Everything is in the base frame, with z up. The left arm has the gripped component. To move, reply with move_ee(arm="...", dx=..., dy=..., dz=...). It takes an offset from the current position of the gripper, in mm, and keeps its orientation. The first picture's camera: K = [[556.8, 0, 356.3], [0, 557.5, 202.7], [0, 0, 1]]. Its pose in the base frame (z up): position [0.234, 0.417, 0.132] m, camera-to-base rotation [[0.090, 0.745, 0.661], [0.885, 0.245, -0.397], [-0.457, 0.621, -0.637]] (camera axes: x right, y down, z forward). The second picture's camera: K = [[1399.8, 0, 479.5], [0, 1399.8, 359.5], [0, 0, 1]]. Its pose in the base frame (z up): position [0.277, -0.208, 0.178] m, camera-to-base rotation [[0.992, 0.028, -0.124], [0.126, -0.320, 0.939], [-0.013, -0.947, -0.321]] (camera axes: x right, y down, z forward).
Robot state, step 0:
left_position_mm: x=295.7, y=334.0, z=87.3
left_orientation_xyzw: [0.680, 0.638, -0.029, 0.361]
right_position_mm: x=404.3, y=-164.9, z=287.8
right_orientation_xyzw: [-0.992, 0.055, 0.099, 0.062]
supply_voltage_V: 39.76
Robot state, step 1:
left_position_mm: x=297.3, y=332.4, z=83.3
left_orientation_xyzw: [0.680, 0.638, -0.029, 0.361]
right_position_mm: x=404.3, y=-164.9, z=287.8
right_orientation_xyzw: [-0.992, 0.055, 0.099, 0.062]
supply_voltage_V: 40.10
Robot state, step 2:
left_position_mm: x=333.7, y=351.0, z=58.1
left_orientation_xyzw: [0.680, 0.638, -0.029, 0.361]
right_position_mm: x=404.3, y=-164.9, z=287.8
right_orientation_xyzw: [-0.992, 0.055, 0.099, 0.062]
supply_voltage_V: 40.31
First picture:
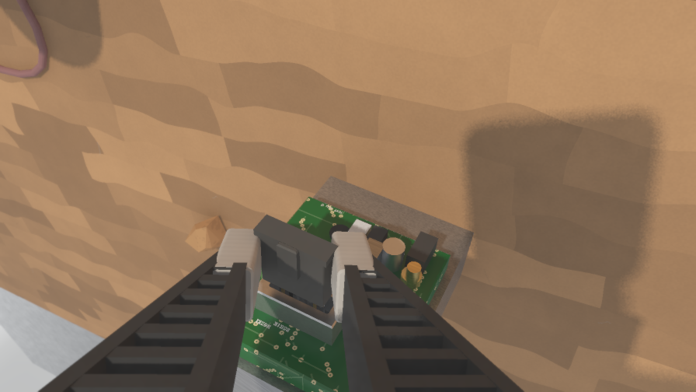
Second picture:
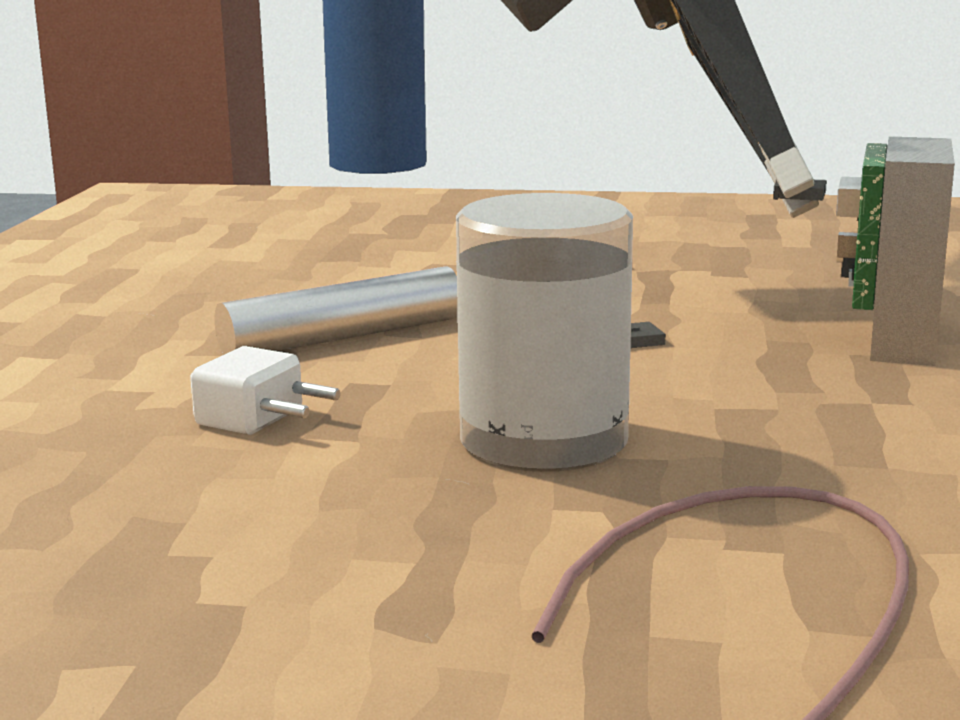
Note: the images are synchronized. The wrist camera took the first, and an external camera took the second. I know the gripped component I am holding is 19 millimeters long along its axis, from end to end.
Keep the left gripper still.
move_ee(arm="left", dx=0.0, dy=0.0, dz=0.0)
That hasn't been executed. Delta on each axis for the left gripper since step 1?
x=36.4, y=18.6, z=-25.2
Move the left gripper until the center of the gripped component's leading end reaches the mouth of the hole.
move_ee(arm="left", dx=5.2, dy=-0.6, dz=-2.2)
